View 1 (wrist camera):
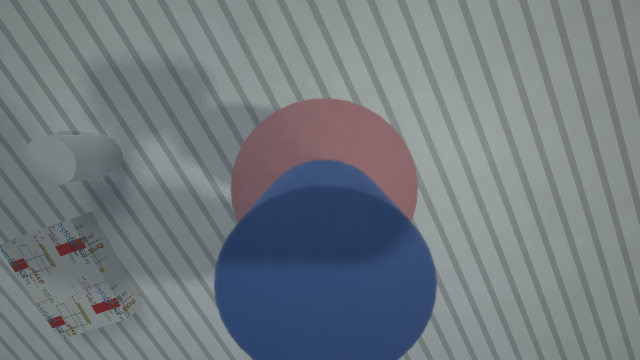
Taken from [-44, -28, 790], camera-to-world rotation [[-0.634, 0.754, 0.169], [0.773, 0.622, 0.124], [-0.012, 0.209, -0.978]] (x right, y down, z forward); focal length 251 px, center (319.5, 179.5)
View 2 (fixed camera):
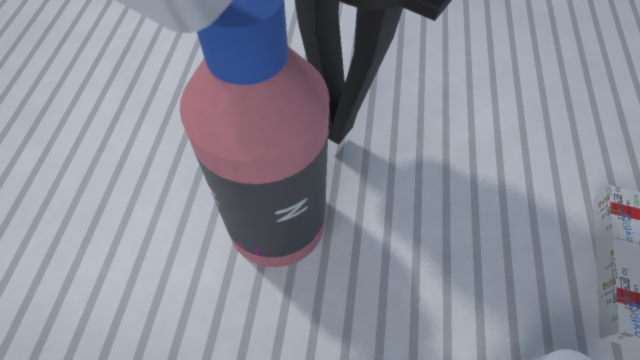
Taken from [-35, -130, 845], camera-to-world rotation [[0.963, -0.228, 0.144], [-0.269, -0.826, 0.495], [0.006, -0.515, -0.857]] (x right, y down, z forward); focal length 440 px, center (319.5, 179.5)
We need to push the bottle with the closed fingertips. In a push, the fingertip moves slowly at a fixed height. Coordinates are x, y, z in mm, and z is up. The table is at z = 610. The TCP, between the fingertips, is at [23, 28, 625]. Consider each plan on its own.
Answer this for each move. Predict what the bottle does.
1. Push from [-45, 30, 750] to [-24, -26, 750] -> It starts to tip over.
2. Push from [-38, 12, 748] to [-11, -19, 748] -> It starts to tip over.
